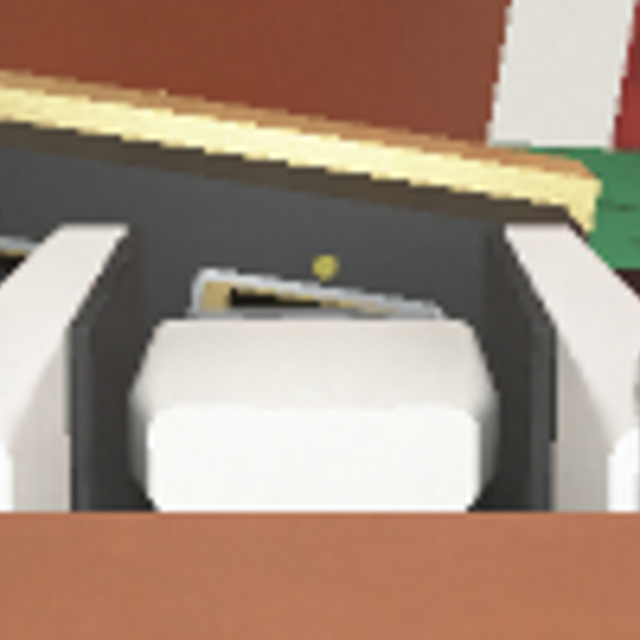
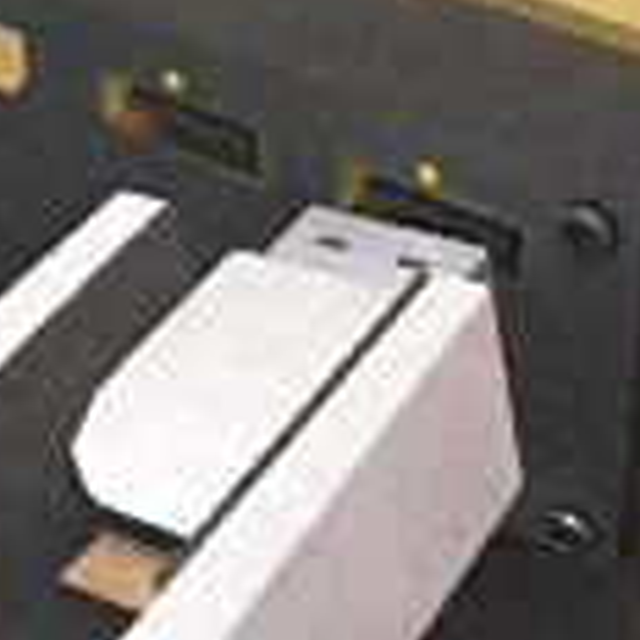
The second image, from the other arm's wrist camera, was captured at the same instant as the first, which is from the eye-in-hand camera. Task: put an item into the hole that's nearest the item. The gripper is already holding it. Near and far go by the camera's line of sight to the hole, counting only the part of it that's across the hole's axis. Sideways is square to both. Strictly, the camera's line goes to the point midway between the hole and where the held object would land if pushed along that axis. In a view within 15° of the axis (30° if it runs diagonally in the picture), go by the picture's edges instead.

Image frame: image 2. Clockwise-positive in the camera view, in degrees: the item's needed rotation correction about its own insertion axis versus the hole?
9.0°

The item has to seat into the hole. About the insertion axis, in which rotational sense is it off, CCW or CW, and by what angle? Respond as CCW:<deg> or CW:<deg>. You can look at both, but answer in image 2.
CCW:9.0

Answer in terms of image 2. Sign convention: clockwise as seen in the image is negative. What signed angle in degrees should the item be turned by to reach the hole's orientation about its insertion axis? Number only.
-9.0
